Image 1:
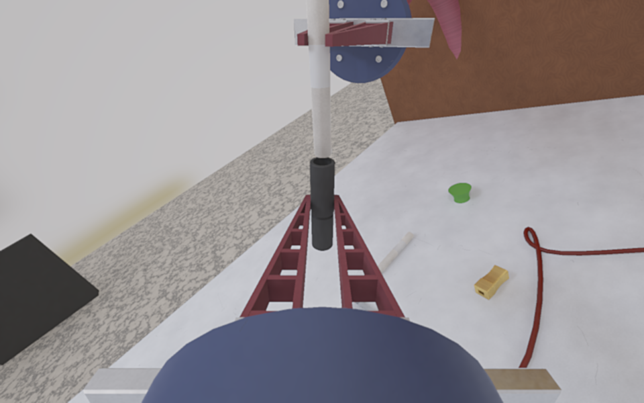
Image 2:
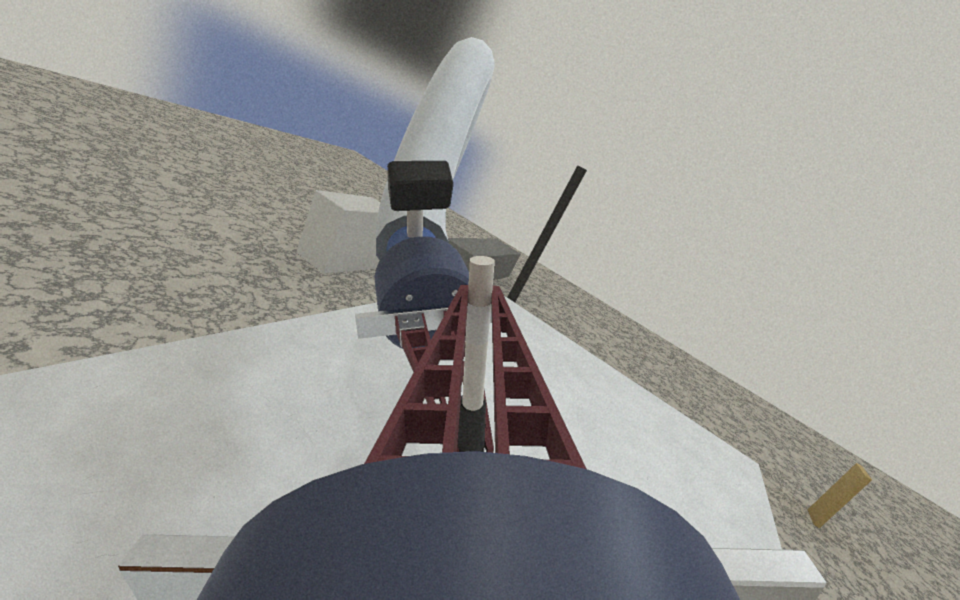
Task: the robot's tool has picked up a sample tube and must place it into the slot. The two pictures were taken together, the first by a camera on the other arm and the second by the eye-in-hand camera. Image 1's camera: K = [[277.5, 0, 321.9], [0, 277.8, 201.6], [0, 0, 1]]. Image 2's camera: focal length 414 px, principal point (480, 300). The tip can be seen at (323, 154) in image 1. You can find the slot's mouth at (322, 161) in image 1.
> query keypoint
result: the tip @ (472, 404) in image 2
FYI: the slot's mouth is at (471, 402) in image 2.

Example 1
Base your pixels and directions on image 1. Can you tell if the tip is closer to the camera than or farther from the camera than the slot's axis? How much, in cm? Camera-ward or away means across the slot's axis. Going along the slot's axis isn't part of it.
Farther, 0.41 cm

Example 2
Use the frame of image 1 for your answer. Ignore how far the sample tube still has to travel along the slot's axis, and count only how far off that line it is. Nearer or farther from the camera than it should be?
farther

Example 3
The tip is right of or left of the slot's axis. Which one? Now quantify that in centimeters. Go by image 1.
Right, 0.04 cm

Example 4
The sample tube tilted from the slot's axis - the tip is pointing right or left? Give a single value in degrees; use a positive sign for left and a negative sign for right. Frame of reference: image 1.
-2.0

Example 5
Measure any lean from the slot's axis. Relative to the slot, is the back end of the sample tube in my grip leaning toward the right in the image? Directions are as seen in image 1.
No

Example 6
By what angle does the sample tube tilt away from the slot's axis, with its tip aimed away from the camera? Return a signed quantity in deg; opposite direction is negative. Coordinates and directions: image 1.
-0.8
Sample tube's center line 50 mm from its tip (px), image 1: (319, 58)
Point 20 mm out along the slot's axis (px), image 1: (322, 127)
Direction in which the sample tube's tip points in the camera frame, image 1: [0.04, 0.85, 0.53]
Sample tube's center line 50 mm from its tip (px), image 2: (478, 313)
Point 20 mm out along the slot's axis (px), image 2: (471, 369)
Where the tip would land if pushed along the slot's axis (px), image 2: (472, 407)
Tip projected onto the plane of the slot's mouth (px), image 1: (323, 158)

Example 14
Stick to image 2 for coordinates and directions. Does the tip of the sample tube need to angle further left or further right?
Further right

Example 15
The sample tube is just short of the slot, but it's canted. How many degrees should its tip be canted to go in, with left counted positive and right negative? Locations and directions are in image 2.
-2.2°
